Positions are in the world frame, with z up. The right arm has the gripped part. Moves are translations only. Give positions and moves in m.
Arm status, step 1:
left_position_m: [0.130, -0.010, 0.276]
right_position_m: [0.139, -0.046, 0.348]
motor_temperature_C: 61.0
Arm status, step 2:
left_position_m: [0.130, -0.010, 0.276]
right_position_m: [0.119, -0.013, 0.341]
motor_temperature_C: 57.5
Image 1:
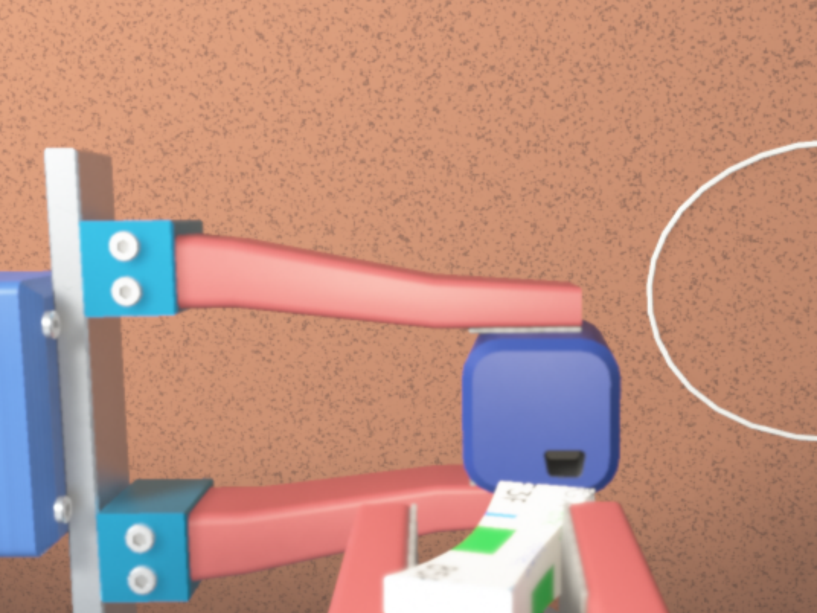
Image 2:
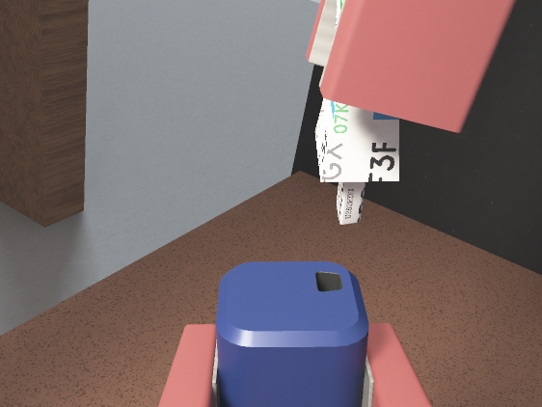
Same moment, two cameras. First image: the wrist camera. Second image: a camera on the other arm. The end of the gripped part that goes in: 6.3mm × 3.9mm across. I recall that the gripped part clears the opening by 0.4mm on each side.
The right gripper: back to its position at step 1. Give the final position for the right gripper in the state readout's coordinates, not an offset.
[0.139, -0.046, 0.348]
